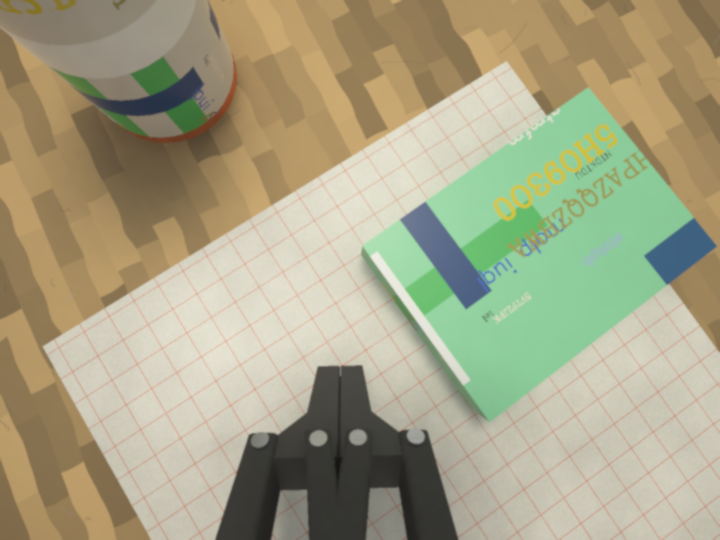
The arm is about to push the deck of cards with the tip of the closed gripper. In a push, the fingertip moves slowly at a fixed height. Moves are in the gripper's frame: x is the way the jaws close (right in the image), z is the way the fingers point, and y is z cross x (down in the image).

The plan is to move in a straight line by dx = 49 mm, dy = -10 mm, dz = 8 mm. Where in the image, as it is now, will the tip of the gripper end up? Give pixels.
(483, 341)

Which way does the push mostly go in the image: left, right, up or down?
right

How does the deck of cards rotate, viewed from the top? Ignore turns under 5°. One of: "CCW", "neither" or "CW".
CCW

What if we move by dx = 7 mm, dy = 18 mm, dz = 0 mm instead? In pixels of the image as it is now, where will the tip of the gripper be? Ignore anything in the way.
(362, 416)

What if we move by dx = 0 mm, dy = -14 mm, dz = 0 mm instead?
(339, 351)
